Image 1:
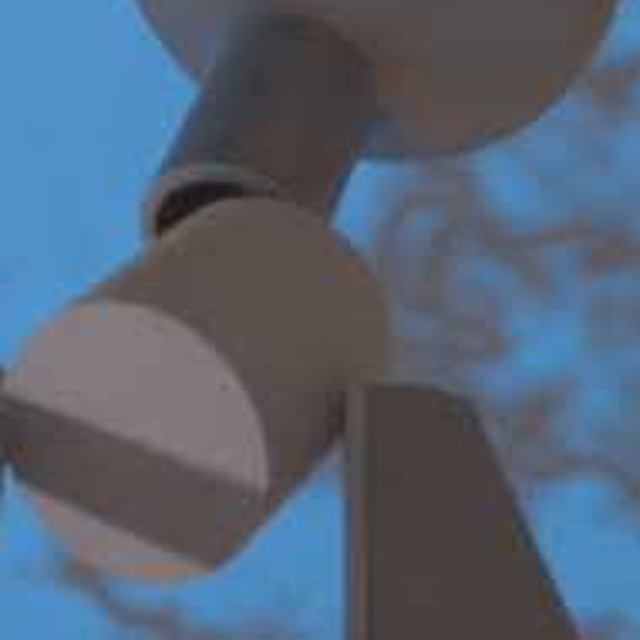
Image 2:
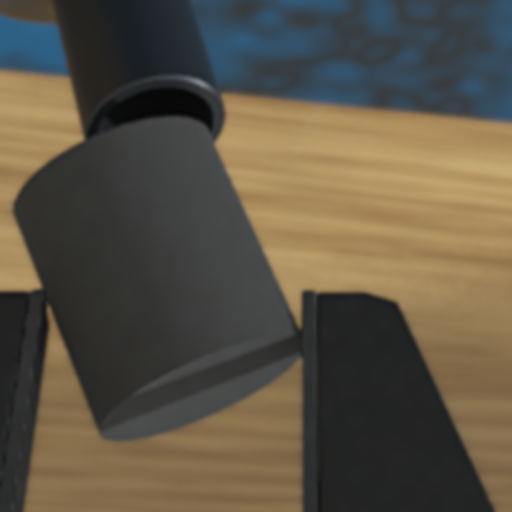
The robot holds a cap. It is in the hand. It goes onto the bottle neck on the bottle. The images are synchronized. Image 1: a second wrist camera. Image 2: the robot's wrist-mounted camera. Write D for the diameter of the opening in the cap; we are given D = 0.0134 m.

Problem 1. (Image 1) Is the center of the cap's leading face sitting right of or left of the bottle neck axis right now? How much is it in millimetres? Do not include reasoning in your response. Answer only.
right, 5 mm
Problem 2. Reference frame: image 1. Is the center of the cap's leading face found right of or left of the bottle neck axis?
right
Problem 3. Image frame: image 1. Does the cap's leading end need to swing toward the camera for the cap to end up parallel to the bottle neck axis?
yes
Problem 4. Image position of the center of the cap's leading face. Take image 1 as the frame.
(271, 322)
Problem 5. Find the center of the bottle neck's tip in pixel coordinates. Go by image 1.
(225, 240)
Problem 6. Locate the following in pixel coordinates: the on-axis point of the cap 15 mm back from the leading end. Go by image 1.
(160, 418)
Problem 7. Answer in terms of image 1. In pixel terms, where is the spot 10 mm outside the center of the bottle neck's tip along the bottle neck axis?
(177, 344)
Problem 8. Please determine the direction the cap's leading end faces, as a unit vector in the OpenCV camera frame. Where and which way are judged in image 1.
[0.41, -0.22, 0.89]
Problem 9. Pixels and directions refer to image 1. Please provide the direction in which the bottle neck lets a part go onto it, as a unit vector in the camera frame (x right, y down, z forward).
[0.27, -0.53, 0.80]
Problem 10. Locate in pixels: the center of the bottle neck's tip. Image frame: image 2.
(156, 129)
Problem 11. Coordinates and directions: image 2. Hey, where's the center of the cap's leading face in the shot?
(111, 171)
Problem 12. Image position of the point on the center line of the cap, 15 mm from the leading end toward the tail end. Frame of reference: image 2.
(184, 344)
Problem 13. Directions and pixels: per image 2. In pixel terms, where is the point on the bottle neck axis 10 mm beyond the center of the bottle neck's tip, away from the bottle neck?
(181, 222)
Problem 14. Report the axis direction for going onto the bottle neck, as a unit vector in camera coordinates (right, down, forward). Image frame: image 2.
[-0.24, -0.66, 0.71]
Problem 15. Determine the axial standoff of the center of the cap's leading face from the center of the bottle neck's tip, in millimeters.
5 mm
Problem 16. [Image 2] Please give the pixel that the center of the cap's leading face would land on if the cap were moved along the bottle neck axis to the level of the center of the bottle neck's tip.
(100, 127)
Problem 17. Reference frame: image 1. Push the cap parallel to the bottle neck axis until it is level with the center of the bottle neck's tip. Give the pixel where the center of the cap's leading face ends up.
(292, 272)
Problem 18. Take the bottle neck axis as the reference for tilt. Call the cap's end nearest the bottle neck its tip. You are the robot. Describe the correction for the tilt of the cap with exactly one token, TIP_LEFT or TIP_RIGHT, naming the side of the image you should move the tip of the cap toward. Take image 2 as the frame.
TIP_RIGHT
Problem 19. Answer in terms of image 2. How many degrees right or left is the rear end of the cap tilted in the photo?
8° right.
